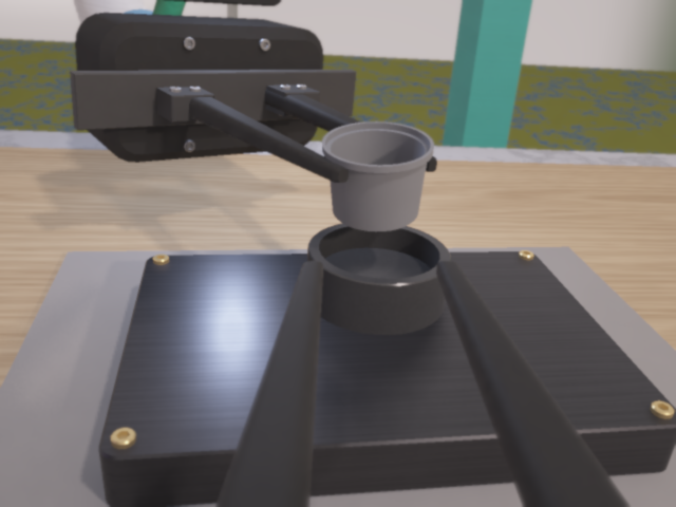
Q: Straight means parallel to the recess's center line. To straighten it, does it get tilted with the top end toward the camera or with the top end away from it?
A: Top away
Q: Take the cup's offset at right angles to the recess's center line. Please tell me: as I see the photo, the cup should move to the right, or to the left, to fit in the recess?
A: To the right
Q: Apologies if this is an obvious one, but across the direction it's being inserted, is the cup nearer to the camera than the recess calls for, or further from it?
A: further
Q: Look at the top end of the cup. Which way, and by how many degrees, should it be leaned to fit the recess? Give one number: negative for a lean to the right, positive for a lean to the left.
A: -3°
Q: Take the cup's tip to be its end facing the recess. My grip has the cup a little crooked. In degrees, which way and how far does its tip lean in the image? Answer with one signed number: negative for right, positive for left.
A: -3°
